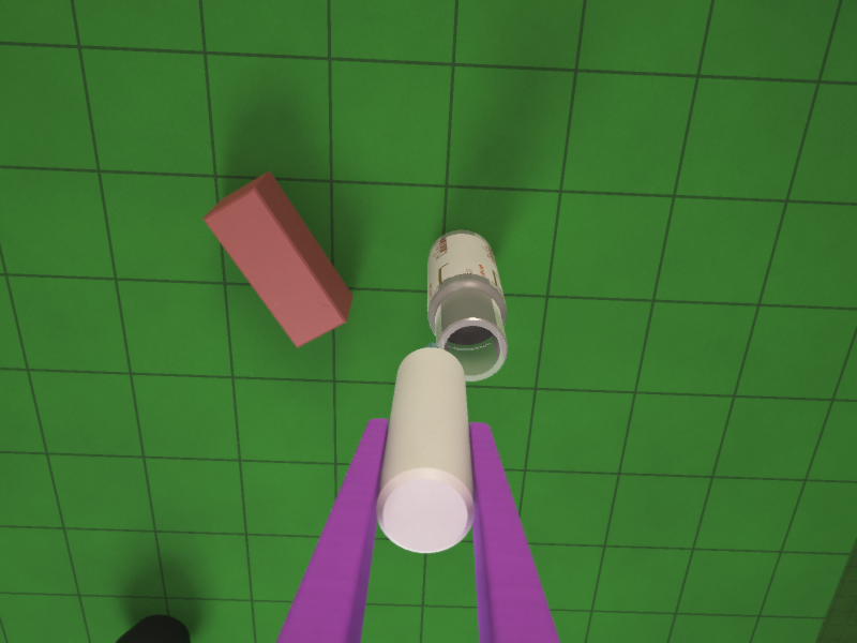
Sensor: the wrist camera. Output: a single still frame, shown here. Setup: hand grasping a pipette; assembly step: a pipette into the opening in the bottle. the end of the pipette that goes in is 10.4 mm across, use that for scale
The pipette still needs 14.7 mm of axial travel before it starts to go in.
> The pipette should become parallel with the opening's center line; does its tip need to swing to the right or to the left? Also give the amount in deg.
left, 1°
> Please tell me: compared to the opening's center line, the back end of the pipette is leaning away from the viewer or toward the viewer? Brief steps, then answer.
If it were straight, the pipette would be seen about 27° from end-on
It's seen about 21° from end-on
Its back end leans 27 - 21 = 6° toward the viewer, so its tip points away from the viewer
Answer: toward
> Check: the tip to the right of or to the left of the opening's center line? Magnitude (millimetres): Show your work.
Tip at (432, 346), opening at (472, 351)
Gap along the axis ≈ 14.7 mm
Pushed straight in, it lands at (431, 317)
Its miss has a component of 37.8 px to the left
Scale that way ≈ 4.25 px/mm
Offset = 37.8 / 4.25 = 8.9 mm
Answer: left, 8.9 mm
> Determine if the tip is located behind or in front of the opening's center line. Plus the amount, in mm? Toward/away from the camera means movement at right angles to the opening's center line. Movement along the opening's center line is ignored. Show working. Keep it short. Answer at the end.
Tip at (432, 346), opening at (472, 351)
Gap along the axis ≈ 14.7 mm
Pushed straight in, it lands at (431, 317)
Its miss has a component of 36.1 px toward the viewer
Scale that way ≈ 3.81 px/mm
Offset = 36.1 / 3.81 = 9.5 mm
Answer: in front, 9.5 mm
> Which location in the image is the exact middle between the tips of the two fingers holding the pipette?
(428, 432)
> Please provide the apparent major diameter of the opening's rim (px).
56 px
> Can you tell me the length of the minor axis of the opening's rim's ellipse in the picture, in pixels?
49 px
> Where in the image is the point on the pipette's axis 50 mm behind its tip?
(427, 468)
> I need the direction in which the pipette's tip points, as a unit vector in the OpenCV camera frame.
[0.02, -0.32, 0.95]
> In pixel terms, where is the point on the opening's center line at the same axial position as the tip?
(475, 382)
